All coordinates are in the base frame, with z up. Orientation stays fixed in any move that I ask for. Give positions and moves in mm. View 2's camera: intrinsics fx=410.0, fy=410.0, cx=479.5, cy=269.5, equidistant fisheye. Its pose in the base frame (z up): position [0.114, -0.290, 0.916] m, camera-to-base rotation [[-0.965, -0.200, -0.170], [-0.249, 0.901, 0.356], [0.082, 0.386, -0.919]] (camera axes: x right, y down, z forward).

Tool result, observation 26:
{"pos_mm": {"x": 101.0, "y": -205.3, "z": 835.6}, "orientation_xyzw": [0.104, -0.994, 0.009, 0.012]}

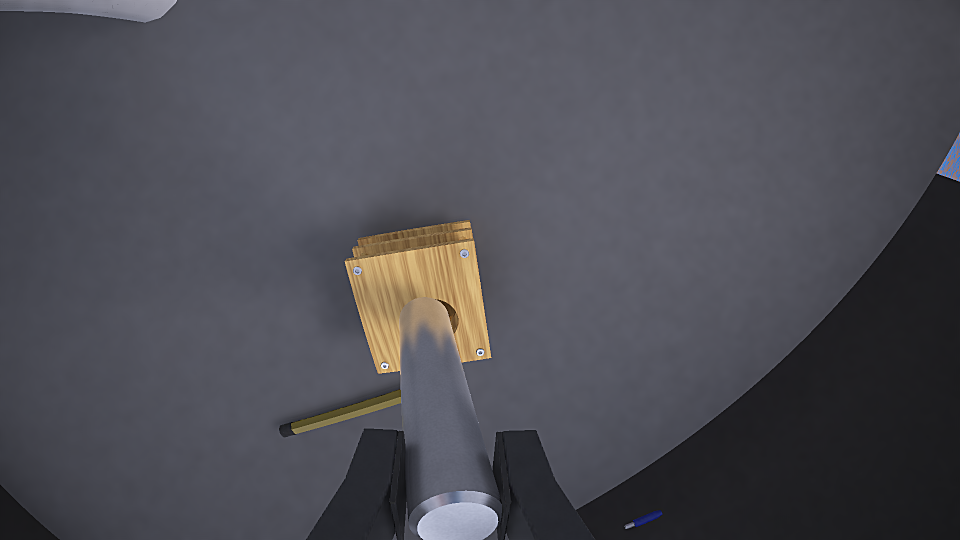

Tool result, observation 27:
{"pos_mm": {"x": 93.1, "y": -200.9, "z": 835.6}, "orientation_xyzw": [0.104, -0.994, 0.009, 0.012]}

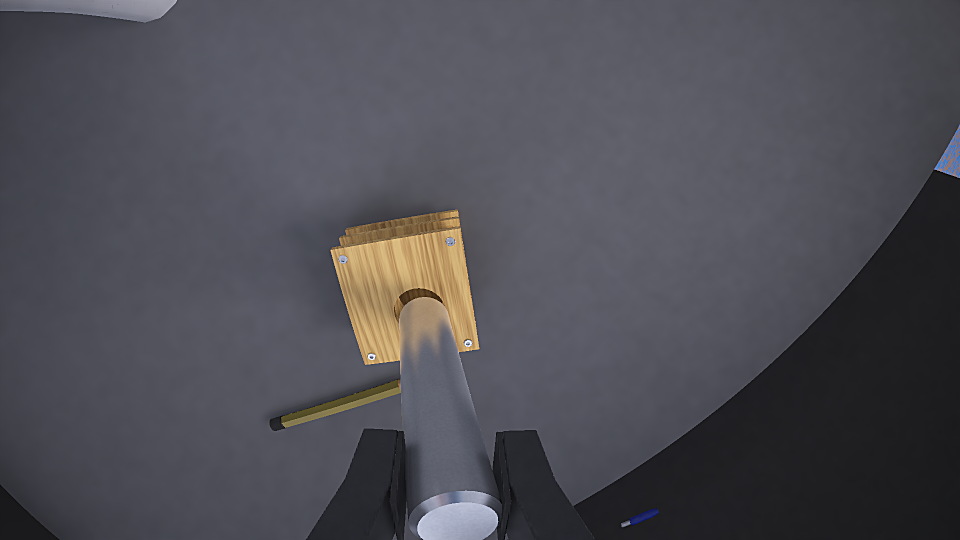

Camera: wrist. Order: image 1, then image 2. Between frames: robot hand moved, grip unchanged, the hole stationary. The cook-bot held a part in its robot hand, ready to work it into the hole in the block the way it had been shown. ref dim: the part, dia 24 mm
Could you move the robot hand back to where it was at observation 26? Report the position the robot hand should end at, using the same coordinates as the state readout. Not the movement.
{"x": 101.0, "y": -205.3, "z": 835.6}
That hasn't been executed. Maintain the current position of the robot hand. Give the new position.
{"x": 93.1, "y": -200.9, "z": 835.6}
